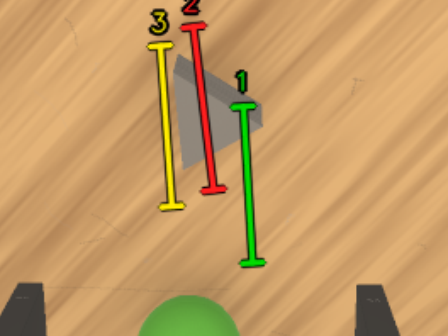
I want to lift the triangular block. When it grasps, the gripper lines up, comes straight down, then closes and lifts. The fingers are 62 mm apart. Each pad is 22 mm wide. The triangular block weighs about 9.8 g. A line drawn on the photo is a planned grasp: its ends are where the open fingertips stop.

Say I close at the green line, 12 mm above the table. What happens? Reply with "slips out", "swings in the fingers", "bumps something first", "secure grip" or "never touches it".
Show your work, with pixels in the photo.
Open fingertips: [243, 106] and [252, 262]
Way in: a finger hits the triangular block at [210, 104].
Answer: bumps something first
